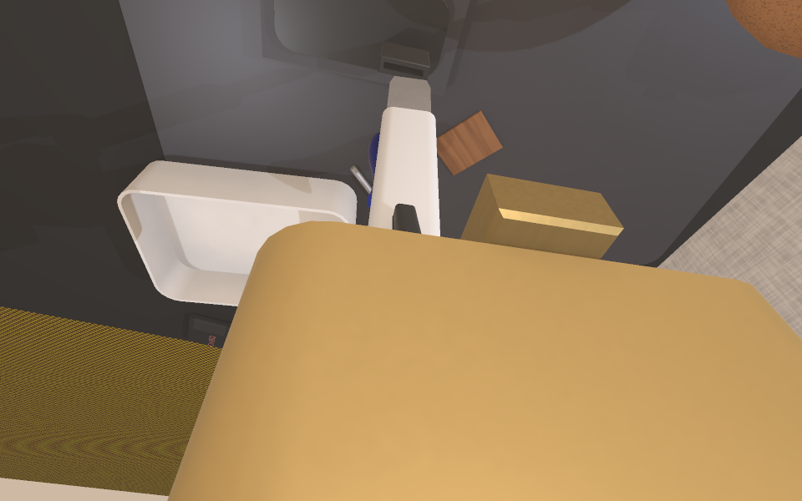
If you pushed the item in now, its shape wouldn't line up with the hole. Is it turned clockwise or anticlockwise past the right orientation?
It's turned anticlockwise past it.
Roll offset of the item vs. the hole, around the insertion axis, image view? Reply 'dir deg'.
ccw 4
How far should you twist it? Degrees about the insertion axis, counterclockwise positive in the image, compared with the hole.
-4
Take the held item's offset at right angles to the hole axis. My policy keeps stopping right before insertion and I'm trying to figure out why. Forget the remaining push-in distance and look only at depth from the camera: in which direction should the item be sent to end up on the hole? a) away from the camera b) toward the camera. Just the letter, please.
b
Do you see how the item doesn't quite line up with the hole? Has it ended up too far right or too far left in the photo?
It's ended up too far right.
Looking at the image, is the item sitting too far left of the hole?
No
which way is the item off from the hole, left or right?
right
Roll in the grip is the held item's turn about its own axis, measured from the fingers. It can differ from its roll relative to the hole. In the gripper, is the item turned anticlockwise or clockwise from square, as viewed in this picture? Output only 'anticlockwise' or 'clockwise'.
anticlockwise
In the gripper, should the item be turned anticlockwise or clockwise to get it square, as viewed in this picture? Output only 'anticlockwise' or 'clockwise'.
clockwise
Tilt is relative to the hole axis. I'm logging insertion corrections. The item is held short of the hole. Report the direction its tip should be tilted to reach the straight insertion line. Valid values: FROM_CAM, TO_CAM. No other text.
FROM_CAM
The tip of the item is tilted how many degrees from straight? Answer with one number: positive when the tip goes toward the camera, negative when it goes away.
+6°
